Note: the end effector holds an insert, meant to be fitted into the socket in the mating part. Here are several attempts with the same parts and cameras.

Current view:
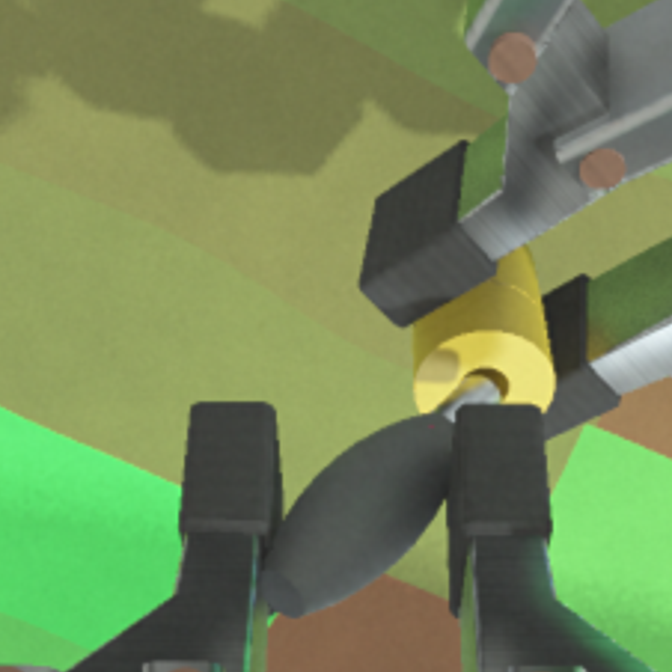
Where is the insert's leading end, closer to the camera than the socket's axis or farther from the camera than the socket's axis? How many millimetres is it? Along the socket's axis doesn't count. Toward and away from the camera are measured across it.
closer, 2.7 mm

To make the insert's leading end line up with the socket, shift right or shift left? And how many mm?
right, 0.2 mm

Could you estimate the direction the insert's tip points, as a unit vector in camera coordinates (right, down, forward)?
[0.59, -0.55, 0.59]

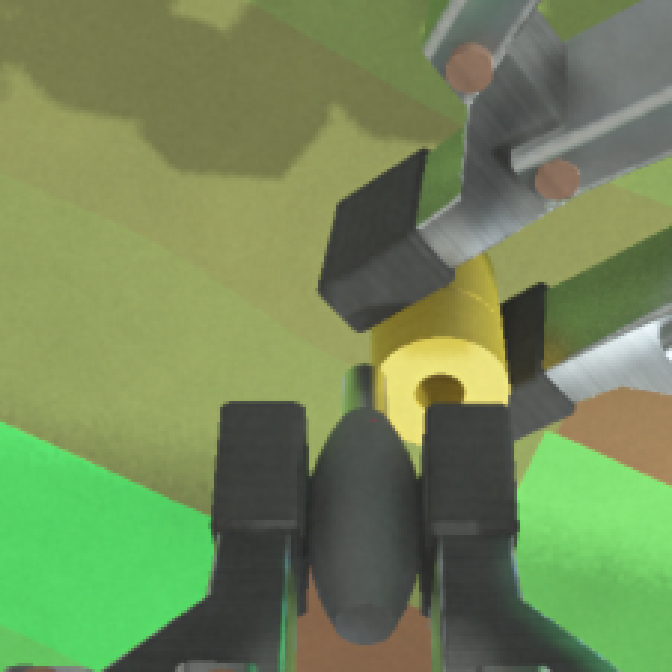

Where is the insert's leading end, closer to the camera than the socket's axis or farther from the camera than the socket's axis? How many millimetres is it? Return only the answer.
closer, 4.2 mm

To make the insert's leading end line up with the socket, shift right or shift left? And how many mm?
right, 8.6 mm

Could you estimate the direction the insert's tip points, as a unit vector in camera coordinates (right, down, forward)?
[0.02, -0.66, 0.75]

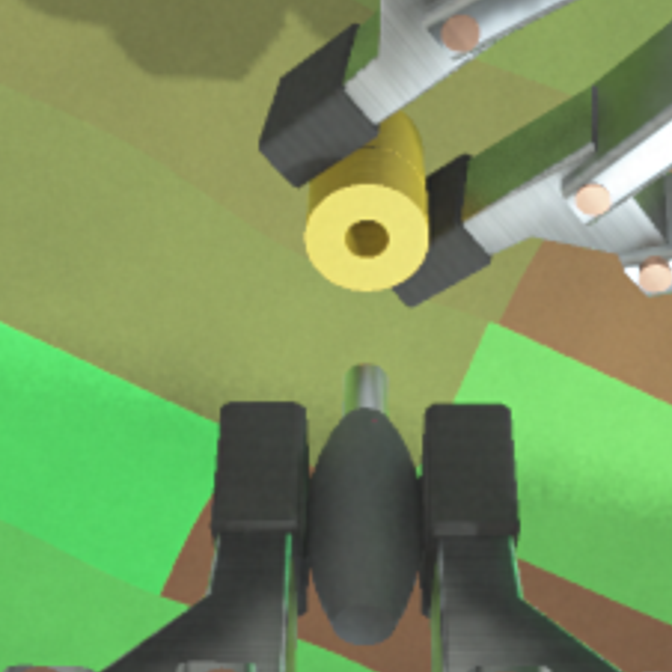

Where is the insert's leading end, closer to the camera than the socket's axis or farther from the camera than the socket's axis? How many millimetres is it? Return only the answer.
0.0 mm

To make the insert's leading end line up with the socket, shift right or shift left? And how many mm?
0.0 mm

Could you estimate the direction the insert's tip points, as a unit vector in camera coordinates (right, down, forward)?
[0.02, -0.66, 0.75]

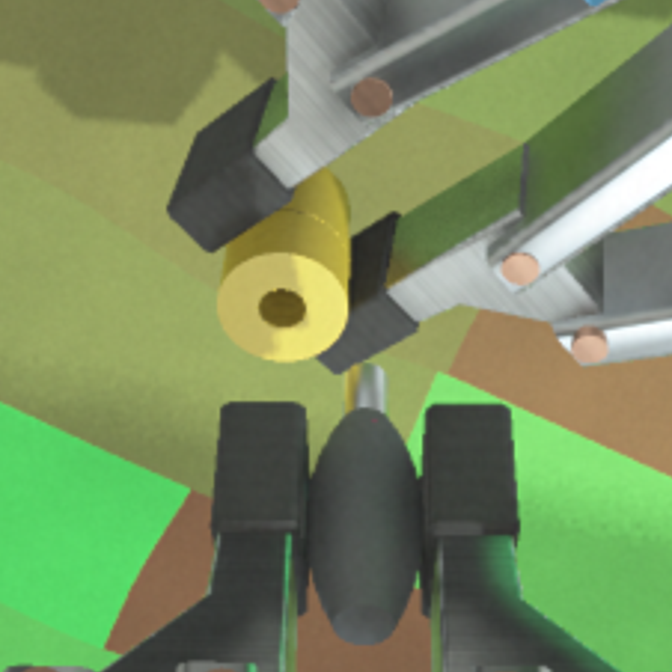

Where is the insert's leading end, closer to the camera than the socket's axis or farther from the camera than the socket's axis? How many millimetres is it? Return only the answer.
closer, 1.7 mm

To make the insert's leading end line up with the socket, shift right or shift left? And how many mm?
left, 10.2 mm

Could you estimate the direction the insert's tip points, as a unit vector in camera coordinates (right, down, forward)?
[0.02, -0.66, 0.75]

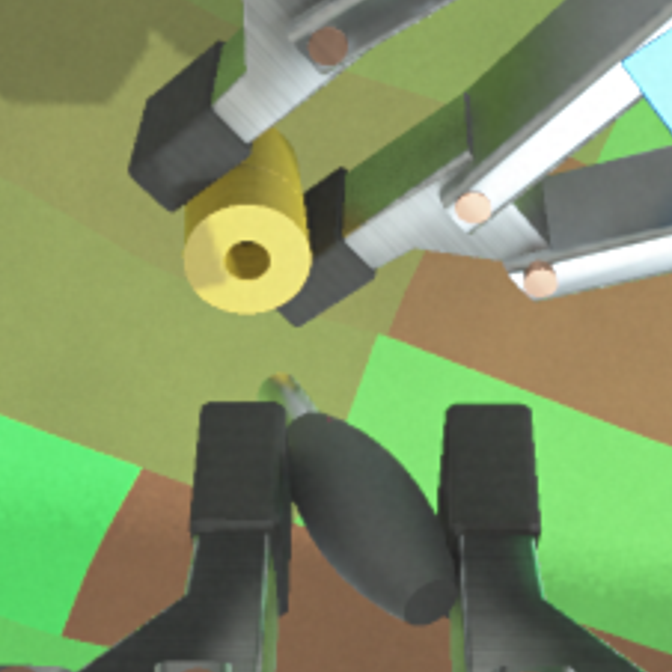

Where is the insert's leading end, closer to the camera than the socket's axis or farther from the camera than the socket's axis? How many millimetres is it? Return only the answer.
farther, 1.1 mm

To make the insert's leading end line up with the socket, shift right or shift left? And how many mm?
left, 2.4 mm

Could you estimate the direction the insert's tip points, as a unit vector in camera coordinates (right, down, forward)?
[-0.42, -0.57, 0.70]

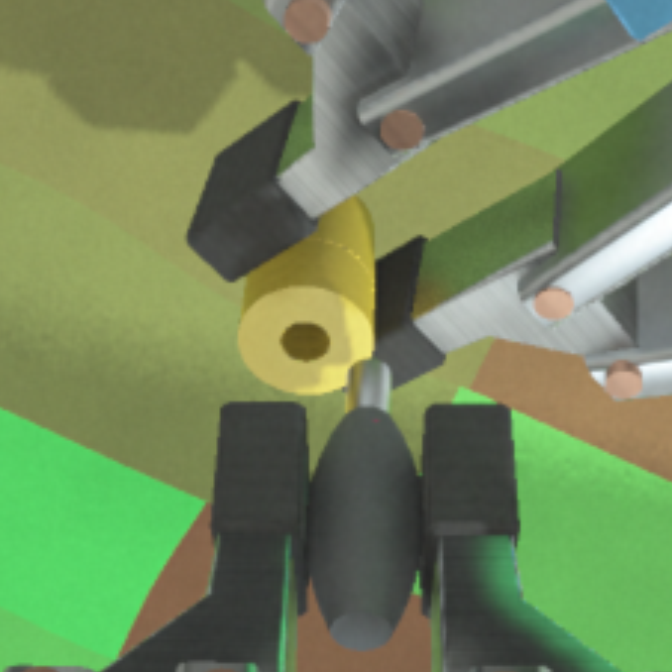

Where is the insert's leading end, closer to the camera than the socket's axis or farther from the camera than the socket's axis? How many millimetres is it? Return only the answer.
closer, 2.3 mm

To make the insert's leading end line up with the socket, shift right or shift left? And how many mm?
left, 7.5 mm

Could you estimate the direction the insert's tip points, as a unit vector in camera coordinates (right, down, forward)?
[0.04, -0.70, 0.72]

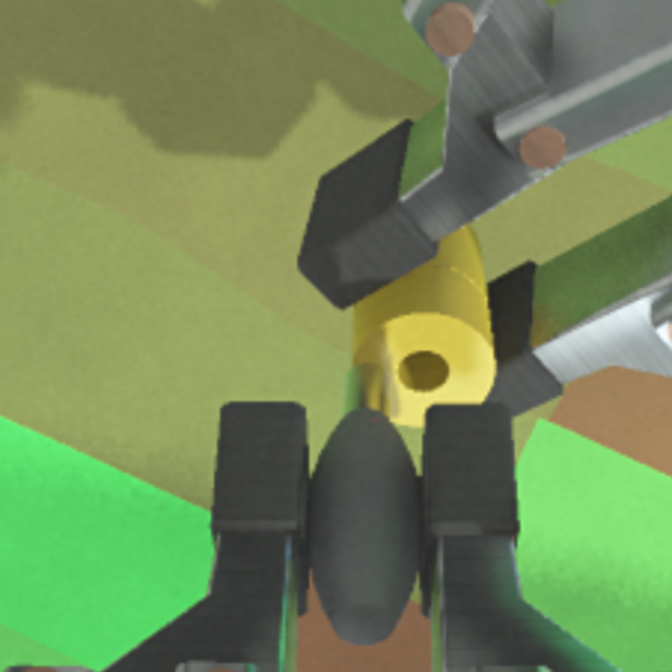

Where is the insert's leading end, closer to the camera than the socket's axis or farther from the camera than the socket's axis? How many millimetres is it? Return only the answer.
farther, 0.7 mm

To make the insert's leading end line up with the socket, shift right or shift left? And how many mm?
right, 6.5 mm

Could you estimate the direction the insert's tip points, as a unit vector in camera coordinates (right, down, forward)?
[0.03, -0.66, 0.75]

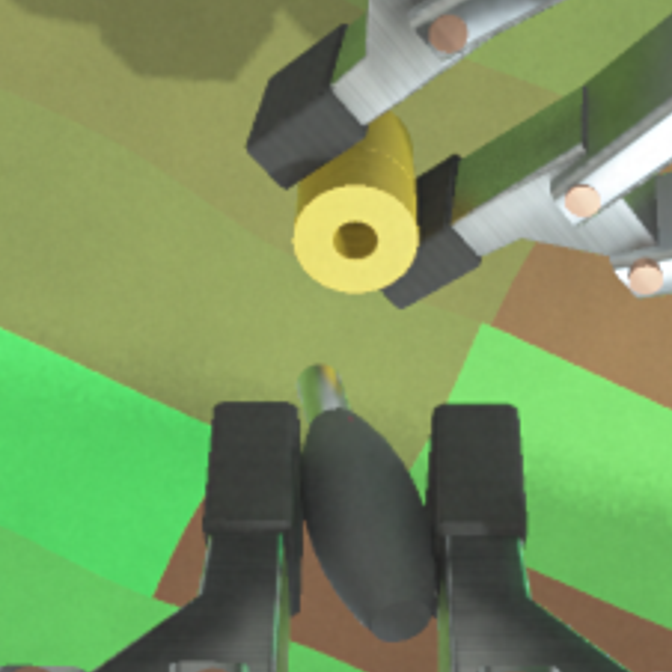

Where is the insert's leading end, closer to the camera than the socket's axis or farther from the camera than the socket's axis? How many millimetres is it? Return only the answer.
farther, 0.4 mm

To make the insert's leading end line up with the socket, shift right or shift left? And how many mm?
right, 4.0 mm

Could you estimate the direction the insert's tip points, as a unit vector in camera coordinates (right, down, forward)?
[-0.22, -0.65, 0.73]
